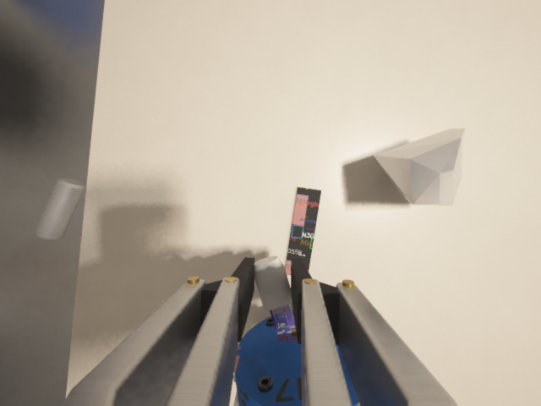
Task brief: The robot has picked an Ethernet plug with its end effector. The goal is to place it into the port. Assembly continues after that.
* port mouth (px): x=301, y=331
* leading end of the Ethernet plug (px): x=285, y=327
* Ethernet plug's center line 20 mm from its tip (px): x=276, y=294
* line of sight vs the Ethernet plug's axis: 59°
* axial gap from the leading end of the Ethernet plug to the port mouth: 6 mm
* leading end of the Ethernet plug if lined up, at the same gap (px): x=300, y=322
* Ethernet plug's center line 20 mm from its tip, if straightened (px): x=281, y=293
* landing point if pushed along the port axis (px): x=287, y=337

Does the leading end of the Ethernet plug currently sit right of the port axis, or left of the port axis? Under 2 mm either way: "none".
left

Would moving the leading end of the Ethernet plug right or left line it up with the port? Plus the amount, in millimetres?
9 mm right

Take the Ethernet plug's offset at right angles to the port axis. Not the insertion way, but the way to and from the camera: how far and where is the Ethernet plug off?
3 mm too close to the camera

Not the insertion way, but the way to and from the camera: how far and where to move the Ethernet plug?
3 mm farther from the camera

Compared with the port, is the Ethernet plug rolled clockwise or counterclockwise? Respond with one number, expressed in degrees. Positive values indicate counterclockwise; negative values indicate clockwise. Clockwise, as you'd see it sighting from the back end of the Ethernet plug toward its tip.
+1
